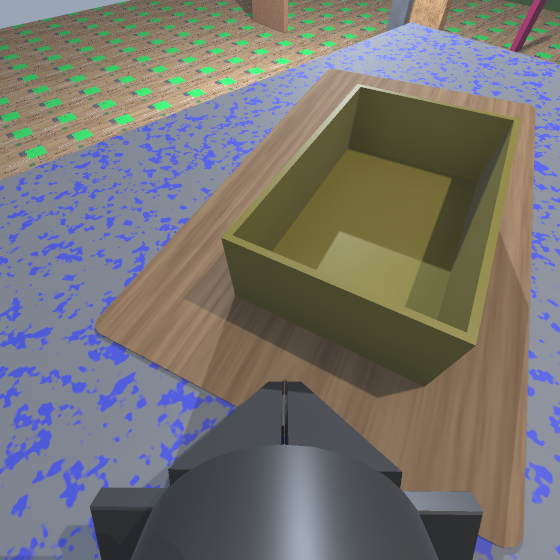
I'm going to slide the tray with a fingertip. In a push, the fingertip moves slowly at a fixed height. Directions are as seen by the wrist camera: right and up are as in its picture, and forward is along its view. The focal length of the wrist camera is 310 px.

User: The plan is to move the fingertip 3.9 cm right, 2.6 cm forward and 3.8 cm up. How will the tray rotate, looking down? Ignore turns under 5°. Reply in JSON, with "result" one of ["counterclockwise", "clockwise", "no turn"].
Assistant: {"result": "no turn"}

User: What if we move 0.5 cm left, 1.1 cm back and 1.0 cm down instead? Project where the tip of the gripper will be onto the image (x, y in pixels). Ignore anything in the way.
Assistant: (273, 421)
